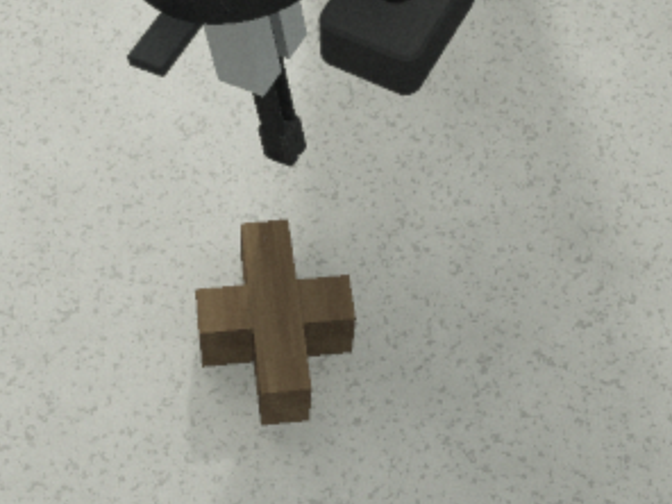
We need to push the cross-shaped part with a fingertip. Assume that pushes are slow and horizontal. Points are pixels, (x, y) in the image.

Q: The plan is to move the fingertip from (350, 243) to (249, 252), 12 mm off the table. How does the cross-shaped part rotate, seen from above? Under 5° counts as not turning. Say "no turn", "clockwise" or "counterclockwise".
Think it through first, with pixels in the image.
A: In the image, it goes mostly left.
The center of mass is at (274, 321). Projected to the push's height, it's at (274, 326).
The push's line passes above the center of mass.
Pushing left, above the center of mass, turns it counterclockwise.
Answer: counterclockwise
